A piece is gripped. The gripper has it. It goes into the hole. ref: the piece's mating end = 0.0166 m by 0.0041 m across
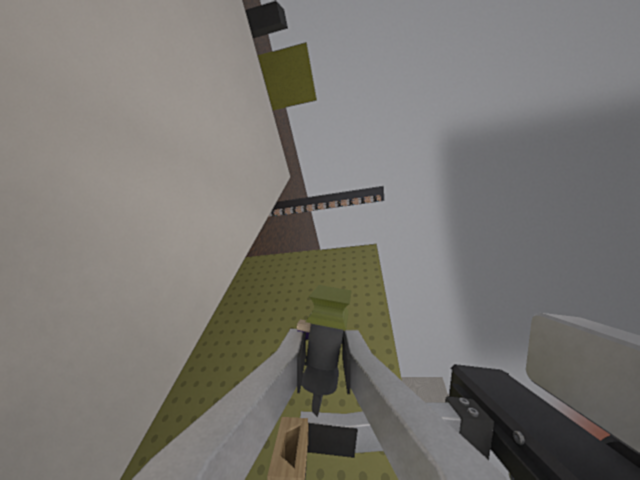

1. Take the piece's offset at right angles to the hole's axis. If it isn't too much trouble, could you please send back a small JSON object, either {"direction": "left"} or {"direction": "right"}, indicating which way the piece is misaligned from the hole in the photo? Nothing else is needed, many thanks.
{"direction": "right"}
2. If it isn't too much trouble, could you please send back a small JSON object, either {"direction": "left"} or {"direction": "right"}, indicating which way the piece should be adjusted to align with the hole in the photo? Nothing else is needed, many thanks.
{"direction": "left"}
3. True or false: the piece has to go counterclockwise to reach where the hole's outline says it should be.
True.
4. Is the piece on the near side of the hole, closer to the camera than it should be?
No
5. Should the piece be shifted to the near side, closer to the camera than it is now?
Yes
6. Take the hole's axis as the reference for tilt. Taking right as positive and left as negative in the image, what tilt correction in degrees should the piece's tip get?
6°
